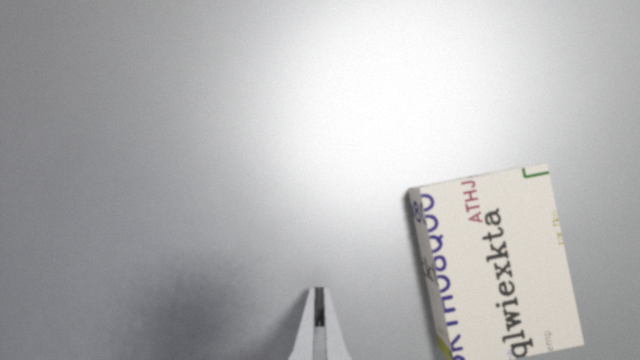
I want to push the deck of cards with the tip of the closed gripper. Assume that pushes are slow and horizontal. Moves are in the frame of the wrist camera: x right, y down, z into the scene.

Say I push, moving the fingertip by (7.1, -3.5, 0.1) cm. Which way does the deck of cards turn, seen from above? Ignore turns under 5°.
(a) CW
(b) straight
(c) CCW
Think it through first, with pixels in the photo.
The push goes from (319, 295) to (452, 230).
In the photo, it goes mostly right.
The center of mass is at (490, 261).
The push's line passes above the center of mass.
Pushing right, above the center of mass, turns it clockwise.
Answer: a

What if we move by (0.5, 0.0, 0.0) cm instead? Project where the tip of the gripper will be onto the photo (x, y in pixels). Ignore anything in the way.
(328, 295)
